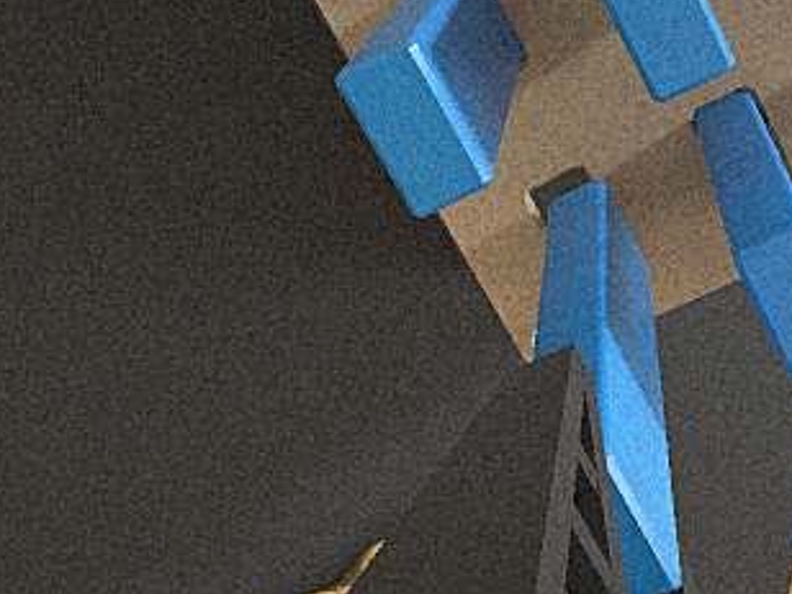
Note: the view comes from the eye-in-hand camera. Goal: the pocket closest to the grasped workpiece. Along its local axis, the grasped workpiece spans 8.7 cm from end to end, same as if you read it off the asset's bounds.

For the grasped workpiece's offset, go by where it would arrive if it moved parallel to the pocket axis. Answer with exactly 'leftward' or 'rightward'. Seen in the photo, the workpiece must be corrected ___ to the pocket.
leftward

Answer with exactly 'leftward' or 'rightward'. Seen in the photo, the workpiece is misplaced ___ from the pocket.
rightward

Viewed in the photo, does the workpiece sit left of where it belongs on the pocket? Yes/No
No
